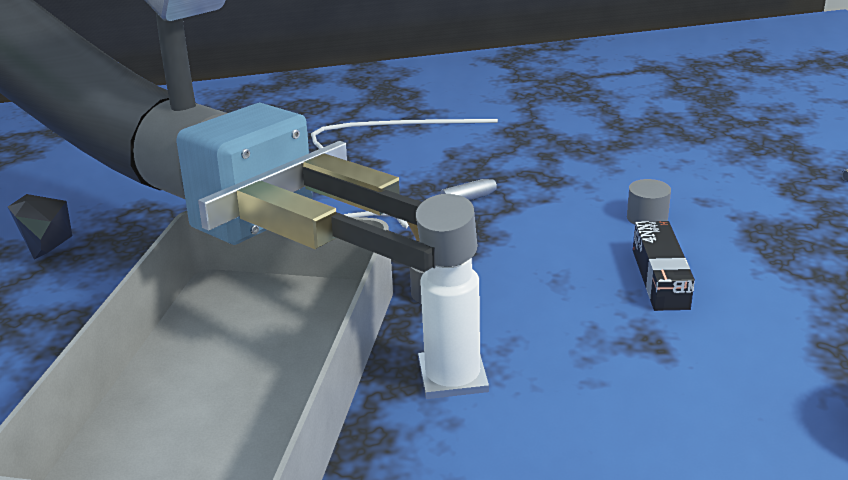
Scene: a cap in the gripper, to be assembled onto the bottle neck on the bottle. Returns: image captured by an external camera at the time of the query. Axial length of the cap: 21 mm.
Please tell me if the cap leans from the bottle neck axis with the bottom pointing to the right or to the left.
right
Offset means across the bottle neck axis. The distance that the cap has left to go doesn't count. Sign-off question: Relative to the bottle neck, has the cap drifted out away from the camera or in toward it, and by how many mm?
In toward the camera, 3 mm
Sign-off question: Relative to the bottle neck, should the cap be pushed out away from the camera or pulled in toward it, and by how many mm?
Out away from the camera, 3 mm
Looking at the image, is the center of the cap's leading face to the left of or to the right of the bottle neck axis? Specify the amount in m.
0.000 m
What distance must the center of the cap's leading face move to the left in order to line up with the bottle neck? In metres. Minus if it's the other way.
0.000
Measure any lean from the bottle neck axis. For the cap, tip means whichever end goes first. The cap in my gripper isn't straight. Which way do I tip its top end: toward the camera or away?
Away from the camera.
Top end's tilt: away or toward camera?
toward
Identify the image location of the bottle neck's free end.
x=448, y=255
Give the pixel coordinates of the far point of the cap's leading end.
x=448, y=229
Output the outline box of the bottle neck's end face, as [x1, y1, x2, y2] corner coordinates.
[427, 243, 470, 266]
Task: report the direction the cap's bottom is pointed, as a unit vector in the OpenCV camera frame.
[0.11, 0.75, 0.66]
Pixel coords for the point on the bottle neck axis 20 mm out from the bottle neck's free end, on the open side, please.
x=447, y=217
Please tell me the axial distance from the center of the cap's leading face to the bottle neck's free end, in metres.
0.006 m
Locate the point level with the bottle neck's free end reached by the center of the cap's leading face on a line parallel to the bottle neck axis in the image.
x=449, y=258
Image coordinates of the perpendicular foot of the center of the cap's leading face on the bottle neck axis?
x=448, y=244
